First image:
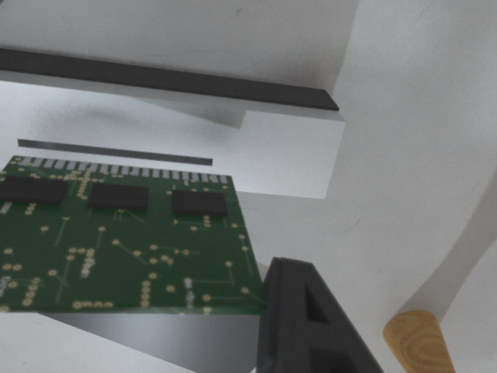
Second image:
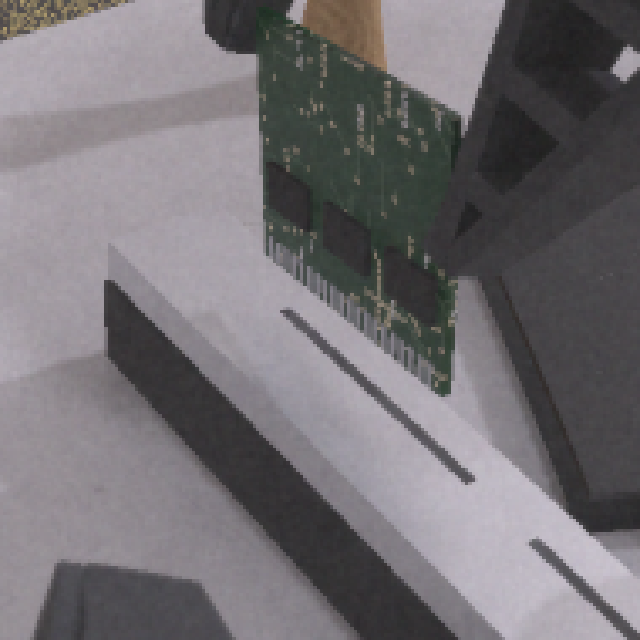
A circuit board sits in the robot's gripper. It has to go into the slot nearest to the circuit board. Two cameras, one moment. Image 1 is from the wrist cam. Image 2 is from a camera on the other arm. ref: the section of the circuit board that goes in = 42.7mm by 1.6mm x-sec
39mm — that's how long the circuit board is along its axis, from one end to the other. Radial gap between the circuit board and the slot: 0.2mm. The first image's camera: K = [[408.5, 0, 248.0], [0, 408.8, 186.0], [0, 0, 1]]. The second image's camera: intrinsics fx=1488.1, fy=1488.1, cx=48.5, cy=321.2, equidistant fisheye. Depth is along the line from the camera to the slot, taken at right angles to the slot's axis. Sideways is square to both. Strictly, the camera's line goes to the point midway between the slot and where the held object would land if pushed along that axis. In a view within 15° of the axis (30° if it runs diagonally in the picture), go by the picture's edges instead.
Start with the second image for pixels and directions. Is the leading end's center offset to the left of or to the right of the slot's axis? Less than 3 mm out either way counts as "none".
Left
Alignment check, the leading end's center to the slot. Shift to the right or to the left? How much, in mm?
Right, 4.0 mm
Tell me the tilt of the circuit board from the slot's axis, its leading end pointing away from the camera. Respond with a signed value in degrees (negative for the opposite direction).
-4.1
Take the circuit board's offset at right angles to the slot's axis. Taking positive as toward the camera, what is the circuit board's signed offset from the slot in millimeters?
-2.2 mm
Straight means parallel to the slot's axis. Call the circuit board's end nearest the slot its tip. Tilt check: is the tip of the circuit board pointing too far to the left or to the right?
right
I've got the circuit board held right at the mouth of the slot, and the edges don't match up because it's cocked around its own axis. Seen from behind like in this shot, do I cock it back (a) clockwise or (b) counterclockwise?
b
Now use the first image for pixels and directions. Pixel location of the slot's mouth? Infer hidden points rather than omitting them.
[118, 152]
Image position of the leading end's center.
[129, 169]
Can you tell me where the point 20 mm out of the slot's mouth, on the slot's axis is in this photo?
[95, 199]
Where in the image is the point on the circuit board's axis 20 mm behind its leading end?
[119, 224]
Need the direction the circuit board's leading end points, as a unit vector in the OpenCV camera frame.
[-0.17, -0.49, 0.85]
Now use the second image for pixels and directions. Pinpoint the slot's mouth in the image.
[372, 390]
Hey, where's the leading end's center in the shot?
[351, 320]
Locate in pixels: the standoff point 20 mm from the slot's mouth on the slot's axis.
[387, 273]
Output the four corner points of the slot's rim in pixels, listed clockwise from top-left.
[279, 311], [289, 307], [477, 479], [466, 485]
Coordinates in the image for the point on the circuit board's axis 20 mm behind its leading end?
[351, 189]
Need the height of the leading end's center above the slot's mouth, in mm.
10.1 mm
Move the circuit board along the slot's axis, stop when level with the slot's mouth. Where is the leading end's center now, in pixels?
[345, 377]
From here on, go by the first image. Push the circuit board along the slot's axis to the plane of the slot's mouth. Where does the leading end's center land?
[137, 148]
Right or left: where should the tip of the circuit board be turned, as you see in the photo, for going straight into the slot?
right
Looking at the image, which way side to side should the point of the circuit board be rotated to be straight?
Right
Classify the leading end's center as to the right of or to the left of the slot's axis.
Right
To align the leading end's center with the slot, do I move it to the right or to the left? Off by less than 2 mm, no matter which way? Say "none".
Left
